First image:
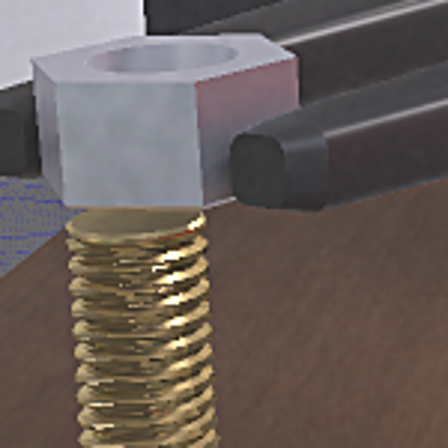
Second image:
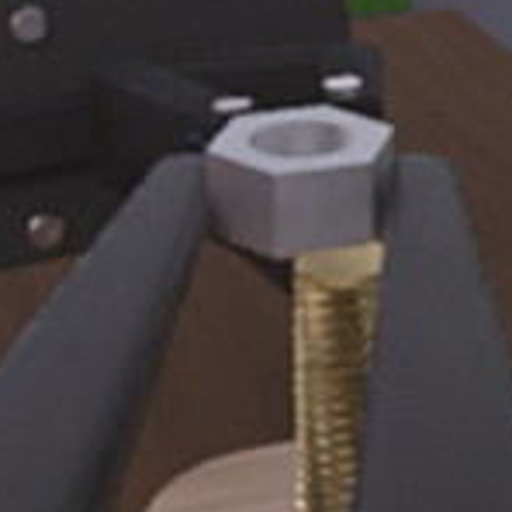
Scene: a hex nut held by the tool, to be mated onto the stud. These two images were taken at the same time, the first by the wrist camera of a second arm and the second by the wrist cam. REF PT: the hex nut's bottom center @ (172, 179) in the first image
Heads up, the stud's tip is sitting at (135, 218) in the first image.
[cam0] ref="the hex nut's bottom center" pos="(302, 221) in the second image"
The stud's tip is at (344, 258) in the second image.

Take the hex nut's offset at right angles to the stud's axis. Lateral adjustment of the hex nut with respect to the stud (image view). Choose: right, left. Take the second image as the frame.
Right

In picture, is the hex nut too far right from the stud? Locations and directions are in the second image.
No

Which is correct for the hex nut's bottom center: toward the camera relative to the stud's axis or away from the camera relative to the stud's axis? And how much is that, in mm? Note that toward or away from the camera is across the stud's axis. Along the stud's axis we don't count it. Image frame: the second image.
Away, 1.1 mm

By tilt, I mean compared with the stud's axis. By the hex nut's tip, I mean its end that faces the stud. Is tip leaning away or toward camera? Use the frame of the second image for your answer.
toward

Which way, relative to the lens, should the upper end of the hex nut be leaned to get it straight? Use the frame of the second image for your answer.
Toward the lens
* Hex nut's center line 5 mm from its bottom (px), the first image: (165, 90)
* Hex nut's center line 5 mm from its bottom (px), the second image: (301, 160)
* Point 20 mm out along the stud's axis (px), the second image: (341, 13)
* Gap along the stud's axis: 2.7 mm
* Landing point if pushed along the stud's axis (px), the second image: (302, 254)
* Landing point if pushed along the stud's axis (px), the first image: (174, 227)

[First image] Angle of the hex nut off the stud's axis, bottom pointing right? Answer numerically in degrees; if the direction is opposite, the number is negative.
1
